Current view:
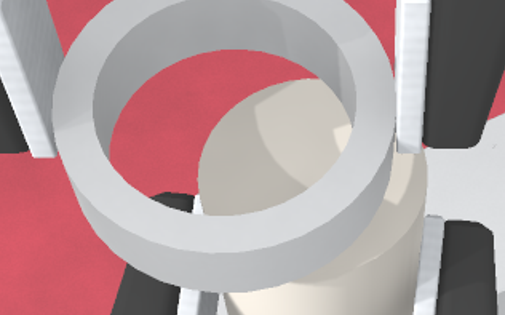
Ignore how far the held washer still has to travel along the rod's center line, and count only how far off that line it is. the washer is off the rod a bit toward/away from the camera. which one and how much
away, 1.2 mm
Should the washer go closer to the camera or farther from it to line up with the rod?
Closer
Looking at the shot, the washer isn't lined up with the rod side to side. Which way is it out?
Left
